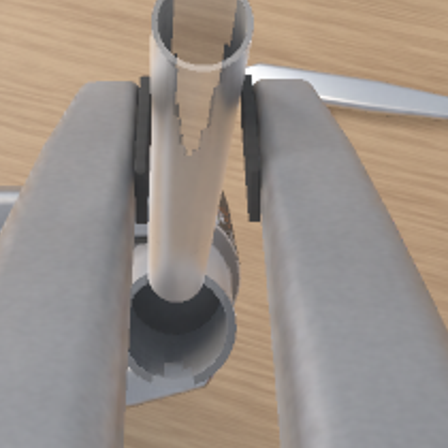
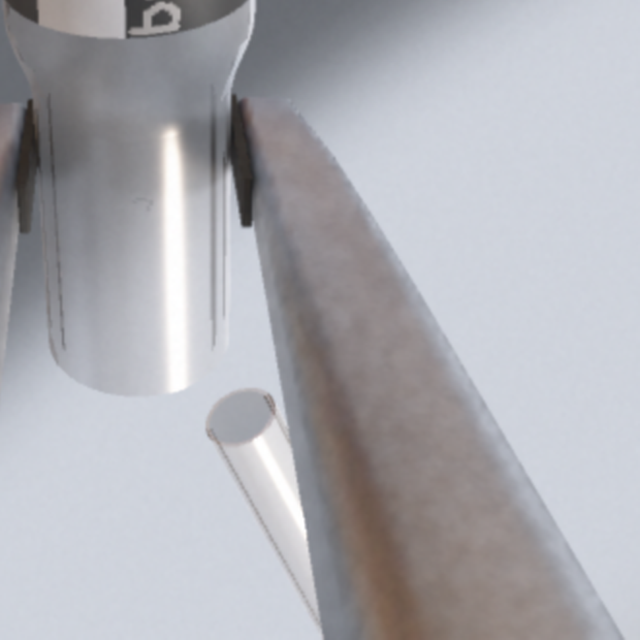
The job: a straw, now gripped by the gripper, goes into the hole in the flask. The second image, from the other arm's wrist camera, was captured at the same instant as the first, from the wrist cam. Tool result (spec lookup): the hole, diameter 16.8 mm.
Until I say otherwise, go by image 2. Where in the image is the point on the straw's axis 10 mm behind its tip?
(270, 472)
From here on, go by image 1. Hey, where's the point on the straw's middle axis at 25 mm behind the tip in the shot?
(180, 240)
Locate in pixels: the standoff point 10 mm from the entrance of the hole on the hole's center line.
(175, 343)
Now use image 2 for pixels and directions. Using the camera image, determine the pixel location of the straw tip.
(240, 416)
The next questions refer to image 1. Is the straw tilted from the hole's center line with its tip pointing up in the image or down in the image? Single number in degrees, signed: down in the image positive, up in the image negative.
+22
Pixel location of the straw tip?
(176, 273)
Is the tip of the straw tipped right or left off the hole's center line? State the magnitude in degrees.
1 degree left
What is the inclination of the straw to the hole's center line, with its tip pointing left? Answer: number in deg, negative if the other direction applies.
+1
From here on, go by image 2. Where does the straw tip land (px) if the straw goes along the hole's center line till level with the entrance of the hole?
(241, 324)
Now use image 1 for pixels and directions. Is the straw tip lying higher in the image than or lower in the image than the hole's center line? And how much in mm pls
11.4 mm higher
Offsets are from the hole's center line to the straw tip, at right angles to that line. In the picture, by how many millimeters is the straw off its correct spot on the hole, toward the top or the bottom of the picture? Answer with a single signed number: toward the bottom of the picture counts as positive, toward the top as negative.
-11.4 mm
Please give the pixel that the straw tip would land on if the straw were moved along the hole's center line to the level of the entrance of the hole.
(176, 256)
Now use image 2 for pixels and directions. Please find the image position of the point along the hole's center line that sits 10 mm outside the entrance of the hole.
(140, 405)
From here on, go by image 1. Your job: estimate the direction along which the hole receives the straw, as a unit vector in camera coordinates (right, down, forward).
[-0.02, -0.06, 1.00]
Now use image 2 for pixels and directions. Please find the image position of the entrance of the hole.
(138, 335)
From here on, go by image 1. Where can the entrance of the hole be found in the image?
(175, 327)
